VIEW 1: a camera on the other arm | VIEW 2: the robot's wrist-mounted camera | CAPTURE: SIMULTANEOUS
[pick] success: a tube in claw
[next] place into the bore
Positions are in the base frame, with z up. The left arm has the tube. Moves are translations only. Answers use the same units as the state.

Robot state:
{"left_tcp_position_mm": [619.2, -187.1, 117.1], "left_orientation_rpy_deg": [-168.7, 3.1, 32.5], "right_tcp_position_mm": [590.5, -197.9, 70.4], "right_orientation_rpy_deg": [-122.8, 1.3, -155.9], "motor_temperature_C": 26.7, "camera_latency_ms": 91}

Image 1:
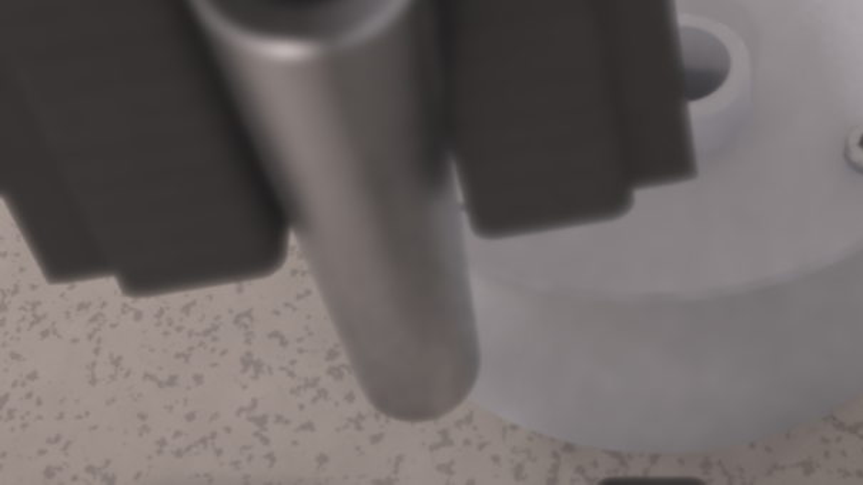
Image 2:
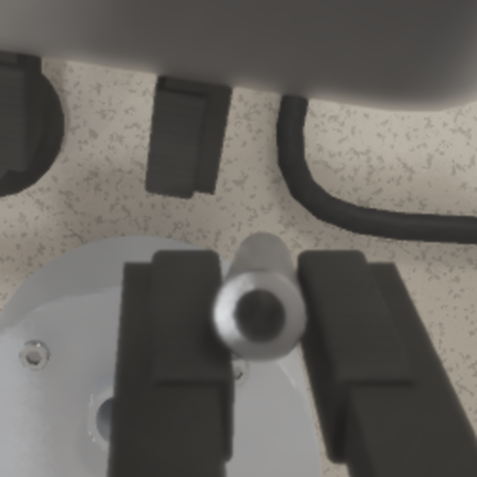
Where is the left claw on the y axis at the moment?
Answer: -187.1
